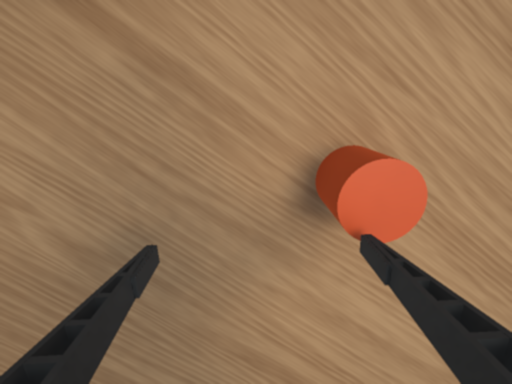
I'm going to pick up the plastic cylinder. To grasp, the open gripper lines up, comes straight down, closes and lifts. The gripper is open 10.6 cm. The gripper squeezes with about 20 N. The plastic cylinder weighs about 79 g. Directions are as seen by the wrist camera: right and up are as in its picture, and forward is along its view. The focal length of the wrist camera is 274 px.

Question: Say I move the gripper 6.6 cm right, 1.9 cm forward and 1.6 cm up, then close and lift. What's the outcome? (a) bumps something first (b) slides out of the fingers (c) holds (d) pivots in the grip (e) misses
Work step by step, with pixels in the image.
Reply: Open fingertips: [280, 219] and [456, 210]
Their height above the table: 3.4 cm
Way in: clear.
The fingers overlap it by 1.6 cm from their tips.
Width at the pads: 4.4 cm
Once gripped, the pads press on it about 20° from head-on.
Weight: about 79 g
Center of mass: [363, 189], 1.3 cm horizontally from the middle of where it's gripped
The pads can hold that.
Answer: c

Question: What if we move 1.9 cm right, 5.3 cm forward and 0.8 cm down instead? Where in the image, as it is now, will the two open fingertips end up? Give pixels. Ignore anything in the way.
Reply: [210, 248] and [357, 241]

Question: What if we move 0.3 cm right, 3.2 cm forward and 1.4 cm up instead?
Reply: [180, 220] and [345, 212]
